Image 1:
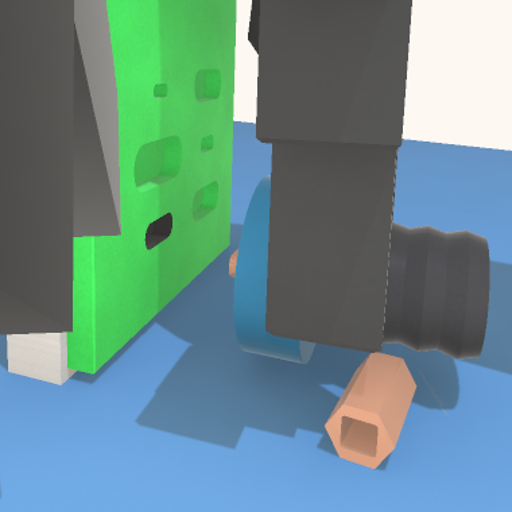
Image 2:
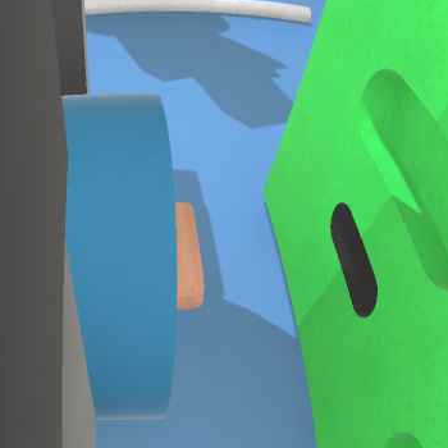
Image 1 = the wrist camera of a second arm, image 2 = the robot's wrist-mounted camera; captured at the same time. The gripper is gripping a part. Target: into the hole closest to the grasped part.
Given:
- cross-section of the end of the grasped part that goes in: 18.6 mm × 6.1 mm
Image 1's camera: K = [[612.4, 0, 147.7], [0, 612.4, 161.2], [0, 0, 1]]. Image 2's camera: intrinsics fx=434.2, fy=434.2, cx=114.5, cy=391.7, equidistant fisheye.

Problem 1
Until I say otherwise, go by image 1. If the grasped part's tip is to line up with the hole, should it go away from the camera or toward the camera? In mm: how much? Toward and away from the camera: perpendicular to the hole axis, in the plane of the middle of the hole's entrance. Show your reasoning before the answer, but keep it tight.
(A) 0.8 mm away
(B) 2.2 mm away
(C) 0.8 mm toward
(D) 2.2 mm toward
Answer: Image 1: tip at (238, 257), hole at (159, 230)
Image 2: tip at (195, 252), hole at (352, 257)
Let g be the gap along the axis, d the offset away from image 1's camera, and s the offset downward in image 1
s ≈ 4.6 mm
In image 1 it looks 21.9 mm out along the axis: 0.93 g + 0.37 d - 0.01 s = 21.9
In image 2 it looks 0.9 mm across the axis (down is positive): 0.94 d + 0.35 s = 0.9
Solving: g = 23.9 mm, d = -0.8 mm
=> A
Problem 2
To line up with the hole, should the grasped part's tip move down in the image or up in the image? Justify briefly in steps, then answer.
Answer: Tip at (238, 257), hole at (159, 230)
Gap along the axis ≈ 23.9 mm
Pushed straight in, it lands at (156, 246)
Its miss has a component of 16.1 px down in the image
Scale that way ≈ 3.54 px/mm
Offset = 16.1 / 3.54 = 4.5 mm
=> Up
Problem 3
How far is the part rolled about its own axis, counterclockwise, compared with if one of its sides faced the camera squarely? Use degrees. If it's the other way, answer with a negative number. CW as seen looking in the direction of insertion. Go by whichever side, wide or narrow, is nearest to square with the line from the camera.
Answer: 19
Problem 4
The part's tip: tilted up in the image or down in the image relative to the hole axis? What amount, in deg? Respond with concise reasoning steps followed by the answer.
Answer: Tip at (238, 257)
50 mm back along its center line: (444, 290)
If it were straight, that would be at (444, 286)
The difference has a component of 3.3 px down in the image
At about 4.29 px/mm, that's 3.3 / 4.29 = 0.8 mm
Its rear end leans asin(0.8 / 50) = 1° that way, so its tip points up in the image
=> 1° up
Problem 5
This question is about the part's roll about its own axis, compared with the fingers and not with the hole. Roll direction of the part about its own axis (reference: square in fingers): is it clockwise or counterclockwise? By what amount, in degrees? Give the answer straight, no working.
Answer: 0°
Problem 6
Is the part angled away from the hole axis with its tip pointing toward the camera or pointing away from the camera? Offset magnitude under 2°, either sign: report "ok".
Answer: ok
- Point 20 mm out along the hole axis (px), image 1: (227, 239)
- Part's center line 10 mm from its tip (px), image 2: (128, 252)
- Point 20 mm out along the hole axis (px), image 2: (228, 247)
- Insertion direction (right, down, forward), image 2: [1.00, -0.02, 0.00]
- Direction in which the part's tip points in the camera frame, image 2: [1.00, -0.02, -0.02]
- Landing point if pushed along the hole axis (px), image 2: (338, 261)
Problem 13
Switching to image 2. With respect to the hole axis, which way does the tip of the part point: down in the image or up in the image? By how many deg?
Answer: 1° up
